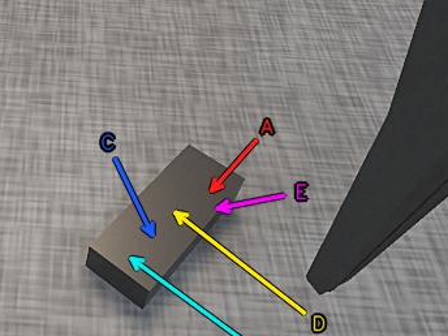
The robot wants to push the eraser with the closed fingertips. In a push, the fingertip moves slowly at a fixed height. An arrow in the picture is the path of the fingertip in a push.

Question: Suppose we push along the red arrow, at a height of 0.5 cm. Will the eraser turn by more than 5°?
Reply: No
